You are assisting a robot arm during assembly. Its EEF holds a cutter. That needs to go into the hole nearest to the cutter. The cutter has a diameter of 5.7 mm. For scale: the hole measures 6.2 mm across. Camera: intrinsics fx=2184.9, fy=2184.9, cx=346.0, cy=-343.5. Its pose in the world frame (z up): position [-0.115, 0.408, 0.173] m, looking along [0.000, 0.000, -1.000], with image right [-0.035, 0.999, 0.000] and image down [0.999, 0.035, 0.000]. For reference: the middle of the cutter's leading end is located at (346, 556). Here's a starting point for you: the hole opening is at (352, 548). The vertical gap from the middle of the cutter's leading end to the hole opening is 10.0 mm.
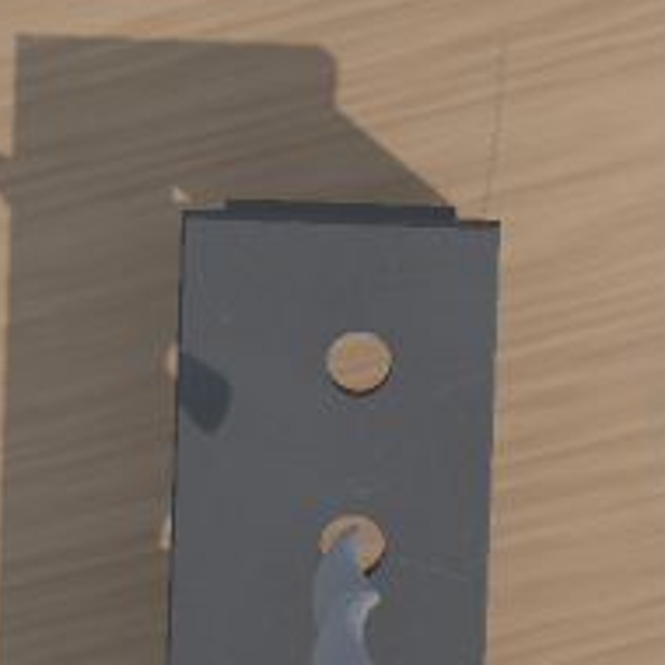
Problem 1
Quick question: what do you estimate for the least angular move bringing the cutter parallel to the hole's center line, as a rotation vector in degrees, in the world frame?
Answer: [0, 0, 0]
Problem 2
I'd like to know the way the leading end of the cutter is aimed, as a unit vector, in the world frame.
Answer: [0.00, 0.00, -1.00]
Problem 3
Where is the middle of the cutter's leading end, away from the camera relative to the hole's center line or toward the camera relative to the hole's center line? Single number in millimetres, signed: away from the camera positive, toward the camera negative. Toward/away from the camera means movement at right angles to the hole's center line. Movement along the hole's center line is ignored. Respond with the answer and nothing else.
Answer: -3.4
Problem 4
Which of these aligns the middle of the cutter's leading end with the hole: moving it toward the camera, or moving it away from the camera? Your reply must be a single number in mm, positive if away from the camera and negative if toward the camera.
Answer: 3.4
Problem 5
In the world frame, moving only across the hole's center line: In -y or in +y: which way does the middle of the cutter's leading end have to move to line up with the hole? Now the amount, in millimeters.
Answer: +y, 0.7 mm
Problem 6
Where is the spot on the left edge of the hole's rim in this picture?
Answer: (319, 548)
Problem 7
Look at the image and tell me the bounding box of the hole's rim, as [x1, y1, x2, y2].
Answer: [319, 515, 384, 580]
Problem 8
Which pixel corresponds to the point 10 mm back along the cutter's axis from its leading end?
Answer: (346, 604)
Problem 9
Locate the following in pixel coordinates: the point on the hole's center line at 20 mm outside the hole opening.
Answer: (352, 644)
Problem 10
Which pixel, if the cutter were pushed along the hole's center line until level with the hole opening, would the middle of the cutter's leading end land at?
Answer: (346, 512)
